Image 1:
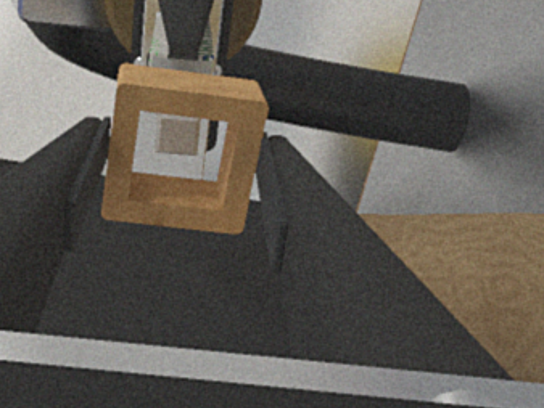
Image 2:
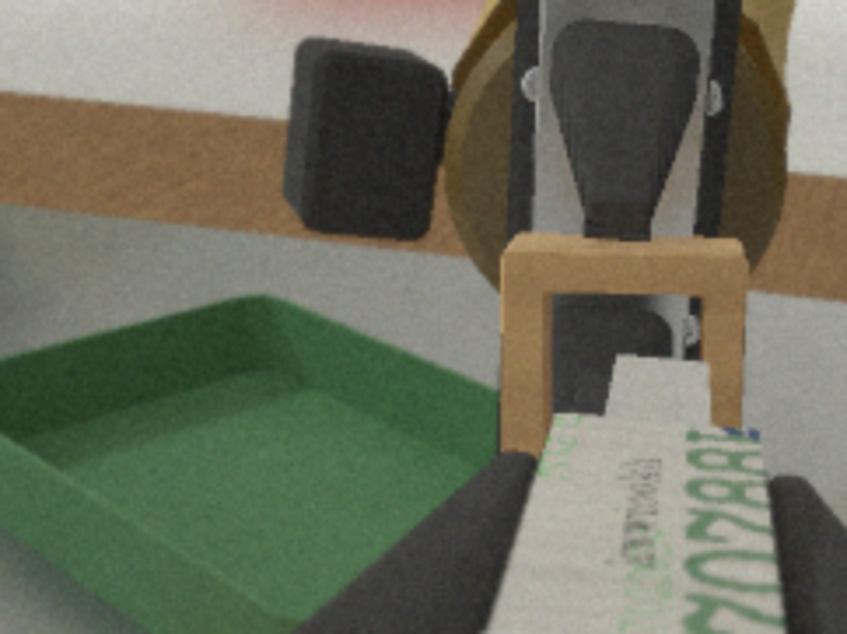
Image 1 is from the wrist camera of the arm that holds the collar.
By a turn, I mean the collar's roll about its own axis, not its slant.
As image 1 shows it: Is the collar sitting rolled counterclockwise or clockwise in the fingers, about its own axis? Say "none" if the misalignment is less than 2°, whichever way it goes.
Clockwise

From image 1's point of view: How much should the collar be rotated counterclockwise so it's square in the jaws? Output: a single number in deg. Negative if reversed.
+3

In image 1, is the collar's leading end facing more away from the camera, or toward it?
Away

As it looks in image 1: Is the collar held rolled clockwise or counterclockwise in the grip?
Clockwise
